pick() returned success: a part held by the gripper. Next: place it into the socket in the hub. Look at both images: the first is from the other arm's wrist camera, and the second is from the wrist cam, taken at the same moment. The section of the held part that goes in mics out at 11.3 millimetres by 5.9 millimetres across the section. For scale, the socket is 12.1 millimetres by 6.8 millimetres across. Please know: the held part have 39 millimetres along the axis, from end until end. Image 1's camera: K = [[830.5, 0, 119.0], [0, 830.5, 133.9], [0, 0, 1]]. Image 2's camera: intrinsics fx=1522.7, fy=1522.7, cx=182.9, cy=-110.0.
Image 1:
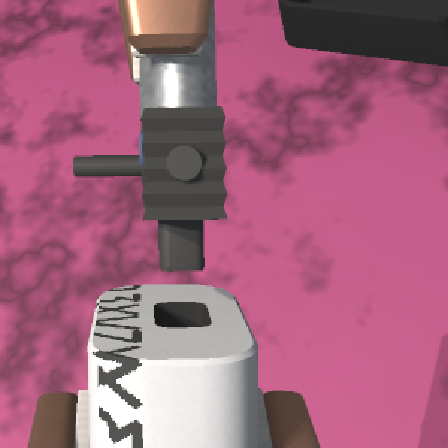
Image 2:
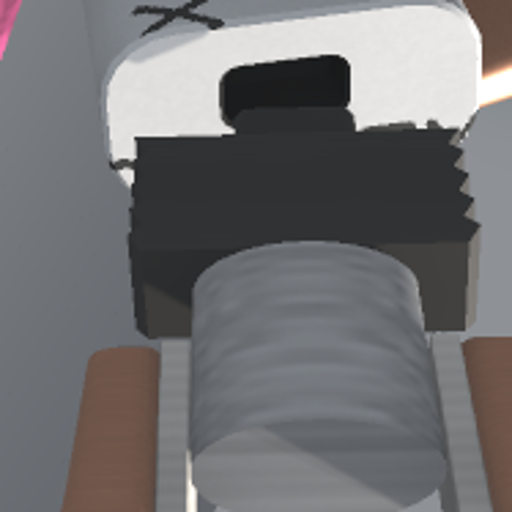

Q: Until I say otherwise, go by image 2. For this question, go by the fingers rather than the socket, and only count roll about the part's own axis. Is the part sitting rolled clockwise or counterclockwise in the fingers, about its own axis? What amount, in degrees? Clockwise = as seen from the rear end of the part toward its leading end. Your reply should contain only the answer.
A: 0°
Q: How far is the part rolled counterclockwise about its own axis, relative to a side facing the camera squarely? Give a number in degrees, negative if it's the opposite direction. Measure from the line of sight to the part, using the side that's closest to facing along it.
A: -2
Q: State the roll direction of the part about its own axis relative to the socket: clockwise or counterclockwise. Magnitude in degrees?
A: 0°
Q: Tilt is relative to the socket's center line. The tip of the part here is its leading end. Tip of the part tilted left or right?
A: Right
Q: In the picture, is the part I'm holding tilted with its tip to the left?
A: No
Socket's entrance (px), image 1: [181, 313]
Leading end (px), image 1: [180, 268]
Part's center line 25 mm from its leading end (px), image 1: [177, 90]
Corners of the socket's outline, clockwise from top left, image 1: [156, 302], [202, 302], [209, 326], [158, 326]
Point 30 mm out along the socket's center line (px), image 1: [179, 97]
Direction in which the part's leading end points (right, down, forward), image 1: [0.01, 0.99, -0.10]
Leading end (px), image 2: [294, 131]
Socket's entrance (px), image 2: [285, 92]
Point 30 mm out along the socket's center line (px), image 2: [359, 313]
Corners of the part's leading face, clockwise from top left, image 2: [235, 109], [351, 105], [351, 153], [238, 157]
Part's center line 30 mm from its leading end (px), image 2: [311, 376]
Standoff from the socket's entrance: 6.2 mm
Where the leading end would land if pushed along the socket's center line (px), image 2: [281, 92]
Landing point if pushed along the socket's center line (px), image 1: [181, 313]
